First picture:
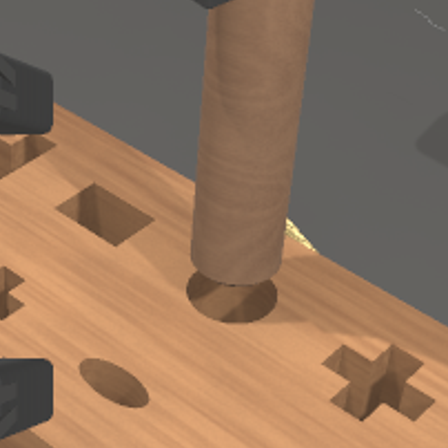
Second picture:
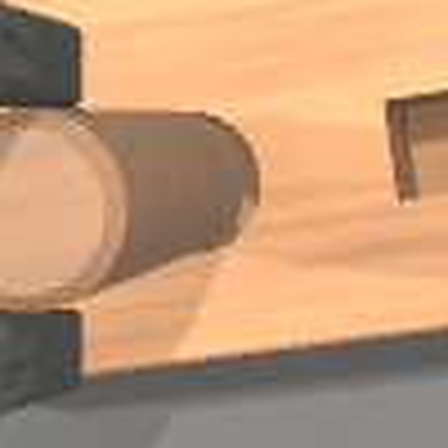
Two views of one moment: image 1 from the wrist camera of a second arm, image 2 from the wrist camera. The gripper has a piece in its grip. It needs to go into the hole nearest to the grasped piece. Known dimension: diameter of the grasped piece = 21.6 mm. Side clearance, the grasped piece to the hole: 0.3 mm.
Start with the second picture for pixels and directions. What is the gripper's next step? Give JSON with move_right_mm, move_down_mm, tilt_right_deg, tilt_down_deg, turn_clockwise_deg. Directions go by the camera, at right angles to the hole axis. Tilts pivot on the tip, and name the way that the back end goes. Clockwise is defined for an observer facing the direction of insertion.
{"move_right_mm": -0.1, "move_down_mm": 0.0, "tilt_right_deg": -4, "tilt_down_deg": -2, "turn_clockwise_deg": 0}
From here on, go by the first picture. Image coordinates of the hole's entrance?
(231, 292)
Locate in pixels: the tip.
(235, 263)
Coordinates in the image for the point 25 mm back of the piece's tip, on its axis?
(244, 174)
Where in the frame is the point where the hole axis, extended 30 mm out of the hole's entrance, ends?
(244, 193)
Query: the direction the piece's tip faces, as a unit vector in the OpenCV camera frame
[-0.02, 0.80, 0.60]
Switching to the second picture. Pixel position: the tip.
(176, 182)
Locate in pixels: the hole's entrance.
(190, 183)
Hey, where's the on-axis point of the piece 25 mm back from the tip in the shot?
(141, 189)
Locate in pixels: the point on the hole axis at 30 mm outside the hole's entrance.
(137, 182)
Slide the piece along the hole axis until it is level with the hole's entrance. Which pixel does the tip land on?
(190, 182)
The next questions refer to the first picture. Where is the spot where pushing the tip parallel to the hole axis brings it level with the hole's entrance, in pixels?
(231, 292)
